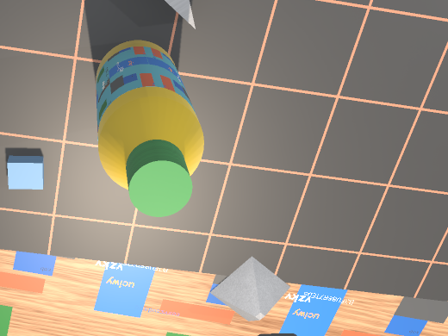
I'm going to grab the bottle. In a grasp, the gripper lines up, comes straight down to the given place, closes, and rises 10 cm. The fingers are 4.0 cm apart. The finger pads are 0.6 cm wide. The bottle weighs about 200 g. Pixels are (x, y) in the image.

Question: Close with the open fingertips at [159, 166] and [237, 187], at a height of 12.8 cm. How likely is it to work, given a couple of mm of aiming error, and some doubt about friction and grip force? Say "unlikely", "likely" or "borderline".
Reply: unlikely
